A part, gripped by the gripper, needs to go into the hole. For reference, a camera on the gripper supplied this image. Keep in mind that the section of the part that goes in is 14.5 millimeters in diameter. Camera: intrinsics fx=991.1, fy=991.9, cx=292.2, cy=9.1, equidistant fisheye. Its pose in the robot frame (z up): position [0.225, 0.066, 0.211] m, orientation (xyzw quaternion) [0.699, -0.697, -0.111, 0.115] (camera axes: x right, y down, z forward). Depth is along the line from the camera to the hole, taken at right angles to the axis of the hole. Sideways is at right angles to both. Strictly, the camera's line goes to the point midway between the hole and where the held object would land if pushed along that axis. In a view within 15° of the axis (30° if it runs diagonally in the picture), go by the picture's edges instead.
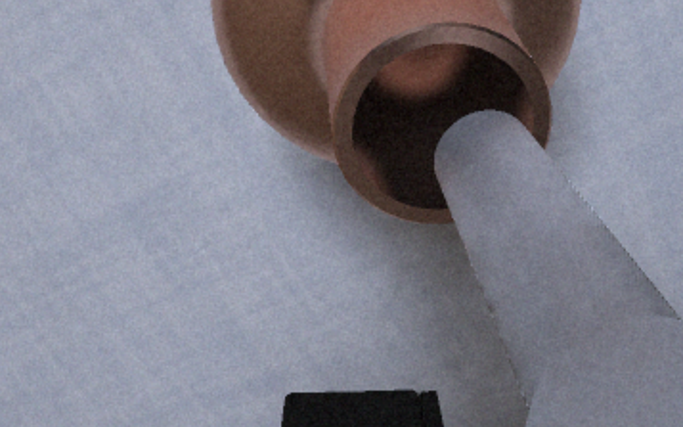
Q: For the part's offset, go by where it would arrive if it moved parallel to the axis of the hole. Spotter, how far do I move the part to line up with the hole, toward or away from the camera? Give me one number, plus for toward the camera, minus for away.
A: +3 mm

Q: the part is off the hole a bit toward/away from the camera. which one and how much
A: away, 3 mm

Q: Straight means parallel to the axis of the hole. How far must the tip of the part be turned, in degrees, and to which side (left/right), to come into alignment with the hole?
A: 5 degrees, right

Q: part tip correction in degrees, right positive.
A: 5

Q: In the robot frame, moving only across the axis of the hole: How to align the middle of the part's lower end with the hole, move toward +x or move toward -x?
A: +x

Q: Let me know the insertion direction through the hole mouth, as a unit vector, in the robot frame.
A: [0.00, 0.00, -1.00]

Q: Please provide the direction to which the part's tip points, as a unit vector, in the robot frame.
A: [0.00, 0.09, -1.00]

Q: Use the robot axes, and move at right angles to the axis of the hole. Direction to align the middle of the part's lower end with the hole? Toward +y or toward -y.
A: +y

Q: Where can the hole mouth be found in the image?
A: (443, 129)

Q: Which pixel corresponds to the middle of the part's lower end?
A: (483, 156)

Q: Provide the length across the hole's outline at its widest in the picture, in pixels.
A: 183

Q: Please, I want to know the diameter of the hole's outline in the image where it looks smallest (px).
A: 163

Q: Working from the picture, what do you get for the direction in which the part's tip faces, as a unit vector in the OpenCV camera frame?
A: [-0.09, -0.31, 0.94]

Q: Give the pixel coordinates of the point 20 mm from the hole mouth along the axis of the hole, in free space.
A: (473, 217)

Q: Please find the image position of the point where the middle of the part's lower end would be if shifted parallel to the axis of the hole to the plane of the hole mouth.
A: (478, 144)

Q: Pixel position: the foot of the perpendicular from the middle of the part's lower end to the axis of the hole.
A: (447, 141)
